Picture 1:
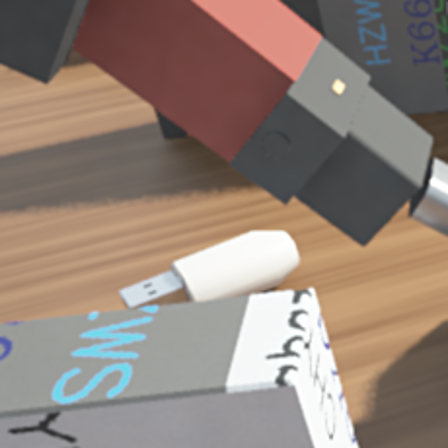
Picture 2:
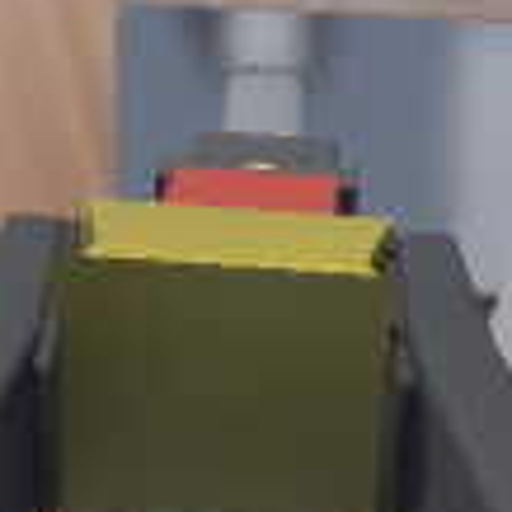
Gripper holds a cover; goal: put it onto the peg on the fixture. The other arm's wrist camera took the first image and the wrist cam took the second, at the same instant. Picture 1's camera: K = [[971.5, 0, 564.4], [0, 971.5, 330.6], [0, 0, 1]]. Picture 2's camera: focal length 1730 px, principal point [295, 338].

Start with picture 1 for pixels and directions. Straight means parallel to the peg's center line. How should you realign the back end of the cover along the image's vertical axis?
Tilt it down
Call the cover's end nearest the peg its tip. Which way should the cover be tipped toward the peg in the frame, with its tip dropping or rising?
rising
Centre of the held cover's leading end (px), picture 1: [399, 191]
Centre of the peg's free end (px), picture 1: [421, 187]
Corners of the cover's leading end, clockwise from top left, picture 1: [434, 136], [422, 187], [362, 250], [379, 196]
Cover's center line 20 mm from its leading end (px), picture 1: [302, 117]
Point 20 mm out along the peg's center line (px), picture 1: [313, 130]
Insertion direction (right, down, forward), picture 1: [0.83, 0.41, 0.38]
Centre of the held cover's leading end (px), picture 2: [265, 190]
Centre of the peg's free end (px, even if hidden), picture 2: [265, 164]
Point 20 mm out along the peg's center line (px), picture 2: [265, 227]
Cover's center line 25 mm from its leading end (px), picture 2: [253, 242]
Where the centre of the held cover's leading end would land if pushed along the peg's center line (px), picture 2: [265, 181]
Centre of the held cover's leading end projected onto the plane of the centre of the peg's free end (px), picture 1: [413, 199]
